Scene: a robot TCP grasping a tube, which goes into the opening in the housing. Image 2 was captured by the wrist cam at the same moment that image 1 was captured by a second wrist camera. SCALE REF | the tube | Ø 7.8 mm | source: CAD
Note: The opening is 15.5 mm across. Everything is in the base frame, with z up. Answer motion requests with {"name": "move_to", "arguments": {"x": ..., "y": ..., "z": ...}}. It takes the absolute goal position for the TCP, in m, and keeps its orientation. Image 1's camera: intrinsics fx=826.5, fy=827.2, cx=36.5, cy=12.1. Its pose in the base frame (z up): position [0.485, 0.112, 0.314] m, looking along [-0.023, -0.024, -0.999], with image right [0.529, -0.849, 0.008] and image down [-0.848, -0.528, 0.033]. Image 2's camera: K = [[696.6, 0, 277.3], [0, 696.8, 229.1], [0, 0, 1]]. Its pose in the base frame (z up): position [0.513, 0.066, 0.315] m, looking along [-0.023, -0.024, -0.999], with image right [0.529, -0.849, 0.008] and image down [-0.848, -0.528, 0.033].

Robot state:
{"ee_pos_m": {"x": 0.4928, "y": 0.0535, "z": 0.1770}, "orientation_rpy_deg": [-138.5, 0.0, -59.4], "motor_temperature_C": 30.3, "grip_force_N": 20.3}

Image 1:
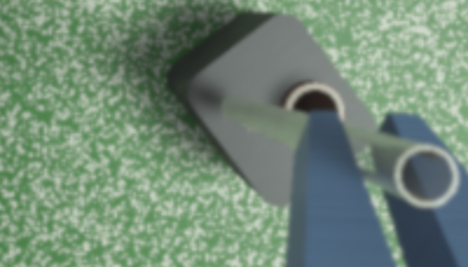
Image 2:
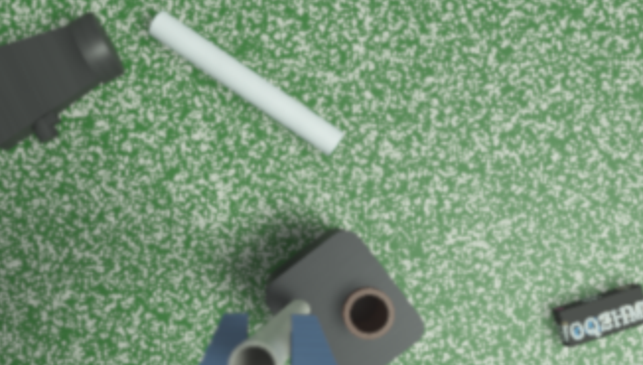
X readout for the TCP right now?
0.4928

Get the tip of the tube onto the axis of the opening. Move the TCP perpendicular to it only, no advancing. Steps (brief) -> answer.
Now at {"x": 0.4928, "y": 0.0535, "z": 0.1770}
Move by {"x": 0.0126, "y": -0.0239, "z": 0.0000}
x: 0.4928 + 0.0126 = 0.5054
y: 0.0535 - 0.0239 = 0.0296
z: 0.1770 + 0.0000 = 0.1770
=> {"name": "move_to", "arguments": {"x": 0.5054, "y": 0.0296, "z": 0.1770}}

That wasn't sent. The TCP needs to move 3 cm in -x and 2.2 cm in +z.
{"name": "move_to", "arguments": {"x": 0.4628, "y": 0.0535, "z": 0.1990}}
